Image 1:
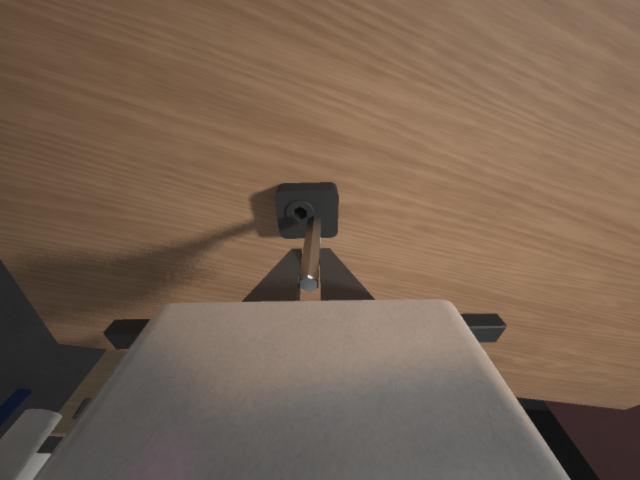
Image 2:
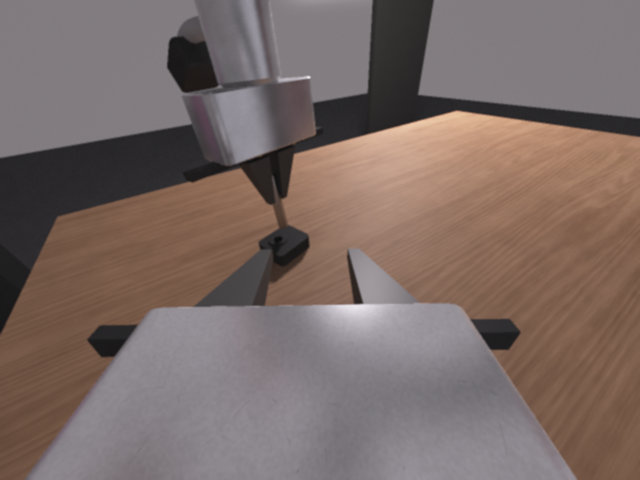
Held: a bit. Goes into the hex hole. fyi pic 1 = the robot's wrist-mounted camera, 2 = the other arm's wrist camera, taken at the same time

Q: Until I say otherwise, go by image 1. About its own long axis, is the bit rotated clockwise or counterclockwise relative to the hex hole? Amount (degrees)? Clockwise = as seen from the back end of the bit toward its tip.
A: 1° clockwise
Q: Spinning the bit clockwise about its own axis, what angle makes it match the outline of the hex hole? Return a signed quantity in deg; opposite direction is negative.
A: -1
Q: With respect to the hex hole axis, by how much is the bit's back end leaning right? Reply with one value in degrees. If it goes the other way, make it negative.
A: -3
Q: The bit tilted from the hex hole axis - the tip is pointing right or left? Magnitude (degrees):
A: 3° right
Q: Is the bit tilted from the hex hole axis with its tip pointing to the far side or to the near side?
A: Far side
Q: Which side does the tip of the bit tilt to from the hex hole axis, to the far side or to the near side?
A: Far side
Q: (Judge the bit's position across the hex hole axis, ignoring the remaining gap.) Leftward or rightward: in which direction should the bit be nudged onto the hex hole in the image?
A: Leftward
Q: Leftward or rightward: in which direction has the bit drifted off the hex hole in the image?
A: Rightward
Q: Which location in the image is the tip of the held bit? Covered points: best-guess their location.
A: (314, 221)
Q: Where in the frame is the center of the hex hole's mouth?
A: (299, 213)
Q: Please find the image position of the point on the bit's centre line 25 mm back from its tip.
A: (312, 243)
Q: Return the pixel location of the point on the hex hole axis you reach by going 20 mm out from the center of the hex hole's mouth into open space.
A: (298, 229)
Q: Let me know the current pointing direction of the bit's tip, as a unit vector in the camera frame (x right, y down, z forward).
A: [0.02, -0.54, 0.84]
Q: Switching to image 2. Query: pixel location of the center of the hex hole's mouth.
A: (277, 239)
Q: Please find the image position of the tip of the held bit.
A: (283, 226)
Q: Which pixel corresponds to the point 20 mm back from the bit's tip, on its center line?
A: (279, 209)
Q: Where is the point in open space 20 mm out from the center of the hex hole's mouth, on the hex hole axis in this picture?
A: (274, 223)
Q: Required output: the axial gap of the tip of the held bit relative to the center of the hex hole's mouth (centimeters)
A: 1.0
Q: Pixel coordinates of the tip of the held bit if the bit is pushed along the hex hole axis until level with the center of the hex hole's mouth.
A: (285, 234)
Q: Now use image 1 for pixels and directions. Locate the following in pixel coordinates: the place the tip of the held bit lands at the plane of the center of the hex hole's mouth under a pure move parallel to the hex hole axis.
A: (314, 213)
